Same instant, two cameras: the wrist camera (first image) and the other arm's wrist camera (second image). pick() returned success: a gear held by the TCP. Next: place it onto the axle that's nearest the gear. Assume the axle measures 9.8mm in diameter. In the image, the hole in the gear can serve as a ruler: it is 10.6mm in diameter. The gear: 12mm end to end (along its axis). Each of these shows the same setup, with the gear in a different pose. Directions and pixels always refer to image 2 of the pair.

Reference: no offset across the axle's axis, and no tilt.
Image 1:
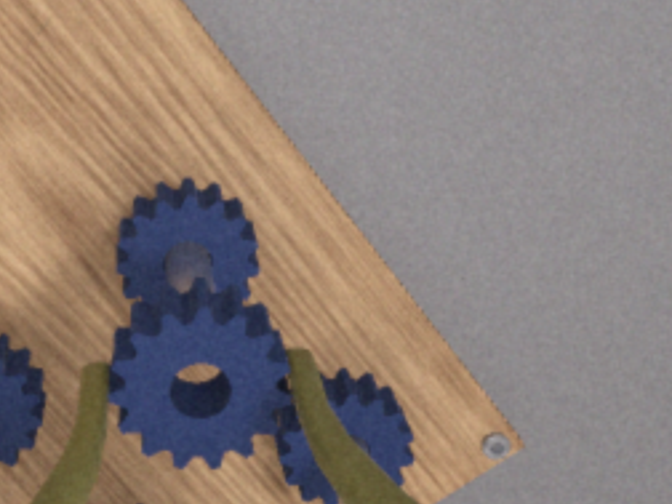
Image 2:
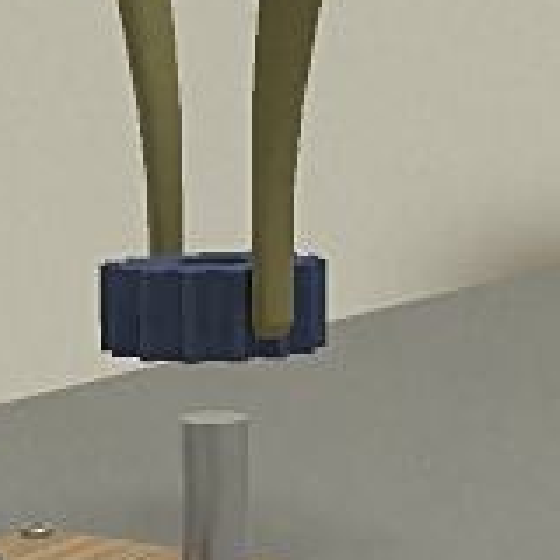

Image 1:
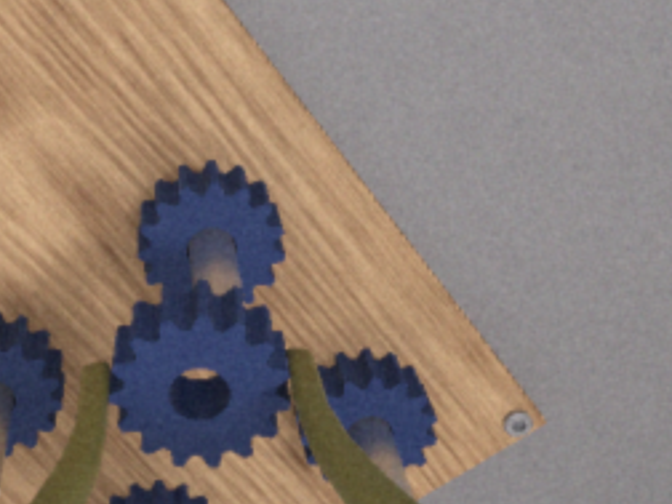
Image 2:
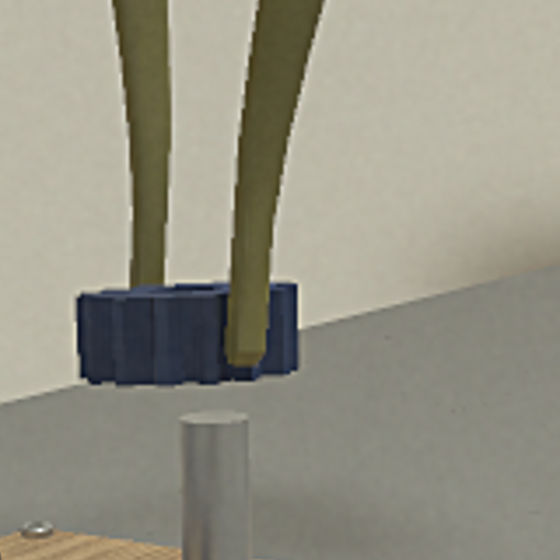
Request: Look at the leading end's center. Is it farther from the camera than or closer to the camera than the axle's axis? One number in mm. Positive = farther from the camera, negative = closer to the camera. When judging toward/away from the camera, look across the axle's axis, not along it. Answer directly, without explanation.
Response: +4
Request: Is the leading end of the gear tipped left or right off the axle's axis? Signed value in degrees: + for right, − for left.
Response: +1.3
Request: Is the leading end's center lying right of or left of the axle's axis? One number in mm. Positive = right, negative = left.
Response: -4
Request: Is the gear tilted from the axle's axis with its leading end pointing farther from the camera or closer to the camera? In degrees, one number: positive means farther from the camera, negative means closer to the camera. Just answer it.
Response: -2.5
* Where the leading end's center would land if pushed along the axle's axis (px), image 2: (189, 413)

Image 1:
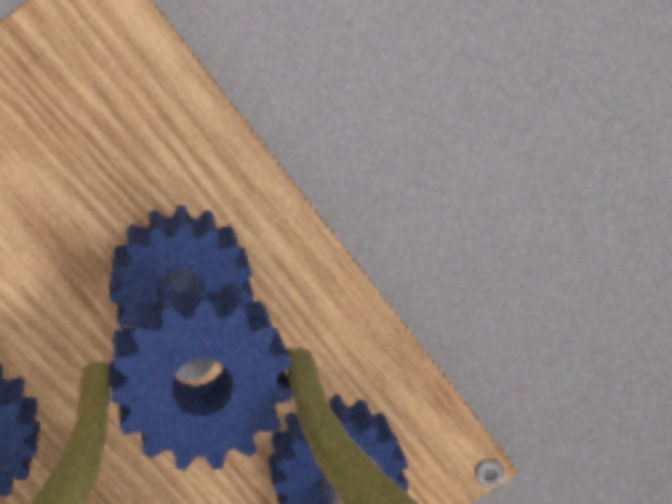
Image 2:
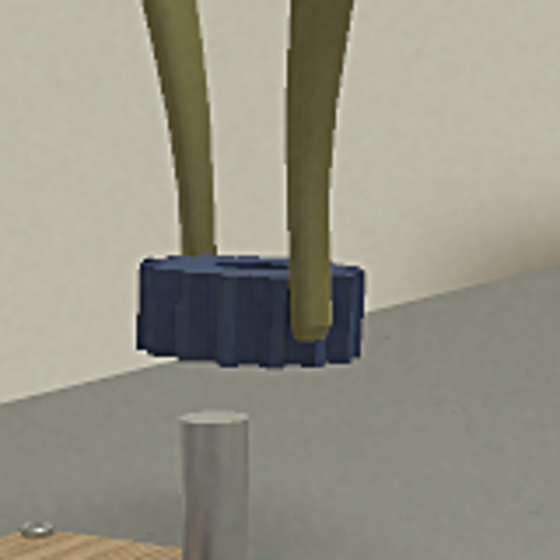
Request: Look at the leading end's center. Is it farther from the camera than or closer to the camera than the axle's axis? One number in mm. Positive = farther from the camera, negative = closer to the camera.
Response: +1
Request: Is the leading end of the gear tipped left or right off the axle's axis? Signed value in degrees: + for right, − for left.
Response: -3.8
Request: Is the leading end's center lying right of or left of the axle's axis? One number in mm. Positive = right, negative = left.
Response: +5
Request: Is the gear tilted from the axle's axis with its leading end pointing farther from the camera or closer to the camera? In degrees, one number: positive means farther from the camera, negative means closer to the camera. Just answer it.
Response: +0.4
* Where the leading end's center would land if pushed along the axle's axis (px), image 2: (248, 415)

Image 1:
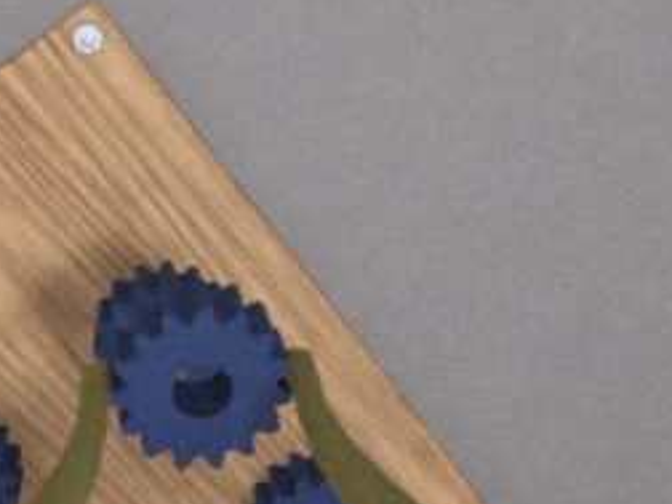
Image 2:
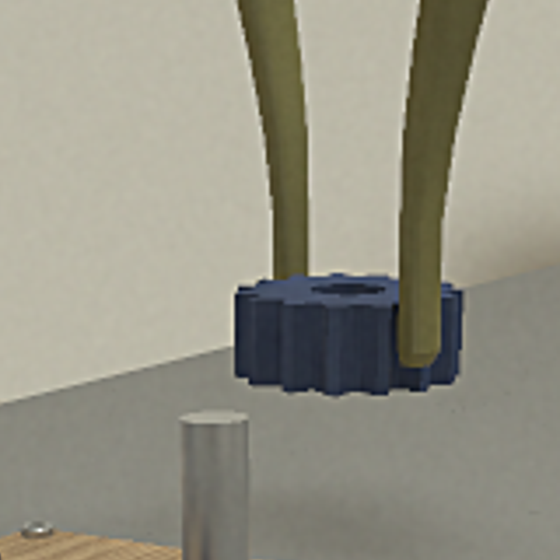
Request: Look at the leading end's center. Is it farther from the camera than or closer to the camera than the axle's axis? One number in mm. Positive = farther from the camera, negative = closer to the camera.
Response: +3
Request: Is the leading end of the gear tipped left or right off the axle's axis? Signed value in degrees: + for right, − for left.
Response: -1.1
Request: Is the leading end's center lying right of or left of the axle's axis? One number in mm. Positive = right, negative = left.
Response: +18
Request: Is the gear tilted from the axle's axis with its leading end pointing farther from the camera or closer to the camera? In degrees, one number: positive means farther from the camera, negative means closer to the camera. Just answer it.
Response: +2.4
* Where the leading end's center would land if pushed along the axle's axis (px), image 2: (345, 412)

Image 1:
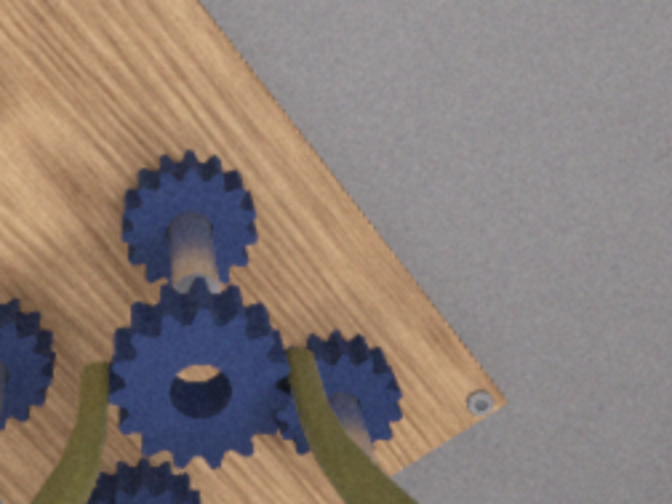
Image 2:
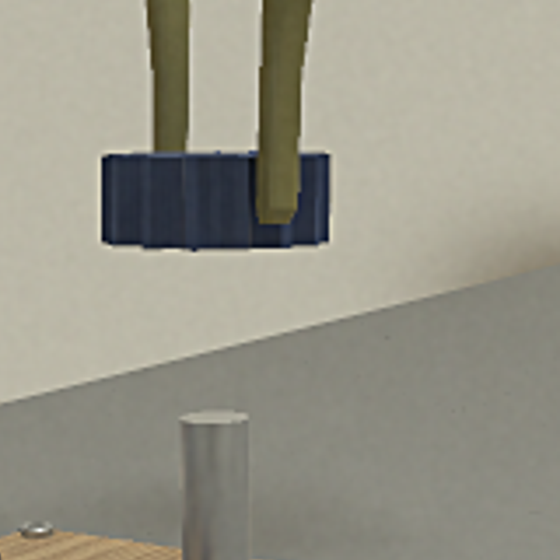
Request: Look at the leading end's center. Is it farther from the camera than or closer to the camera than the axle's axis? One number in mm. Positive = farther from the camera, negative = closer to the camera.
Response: +1
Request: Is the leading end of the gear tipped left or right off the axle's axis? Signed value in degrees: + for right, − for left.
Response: -1.4
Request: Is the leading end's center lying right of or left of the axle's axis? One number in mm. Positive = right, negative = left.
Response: 0
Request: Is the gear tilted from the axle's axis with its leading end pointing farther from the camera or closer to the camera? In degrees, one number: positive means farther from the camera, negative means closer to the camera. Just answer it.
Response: -0.2
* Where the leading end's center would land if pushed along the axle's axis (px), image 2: (217, 415)

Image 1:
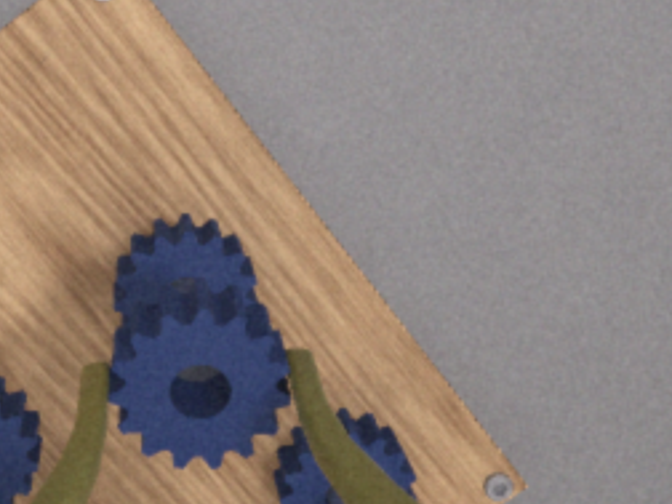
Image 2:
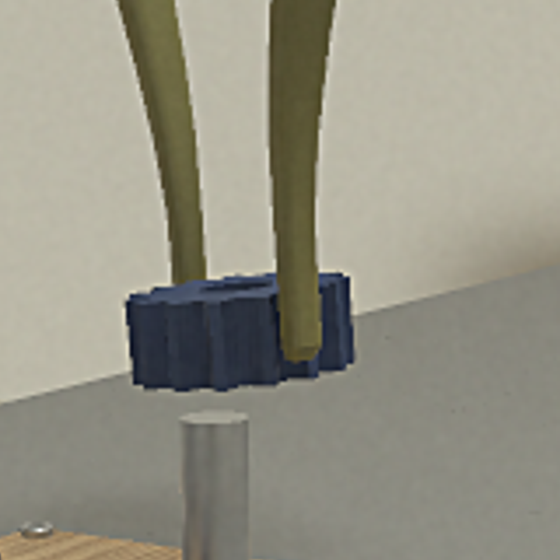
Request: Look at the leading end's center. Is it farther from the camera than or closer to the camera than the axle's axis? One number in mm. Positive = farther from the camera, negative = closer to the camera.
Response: +2
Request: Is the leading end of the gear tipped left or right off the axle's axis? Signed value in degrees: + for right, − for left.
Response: +4.4
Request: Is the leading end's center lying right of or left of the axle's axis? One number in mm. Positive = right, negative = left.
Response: +4
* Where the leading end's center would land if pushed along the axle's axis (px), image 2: (243, 414)
